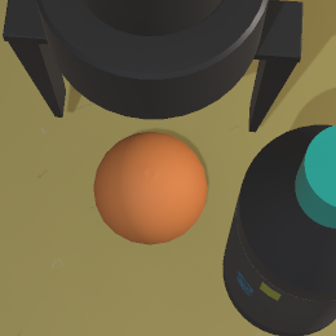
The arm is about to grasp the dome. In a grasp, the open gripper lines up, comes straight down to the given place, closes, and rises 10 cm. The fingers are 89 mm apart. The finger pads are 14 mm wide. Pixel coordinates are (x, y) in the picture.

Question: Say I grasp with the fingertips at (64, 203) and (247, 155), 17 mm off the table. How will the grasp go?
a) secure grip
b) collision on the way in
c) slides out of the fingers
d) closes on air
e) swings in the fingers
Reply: c
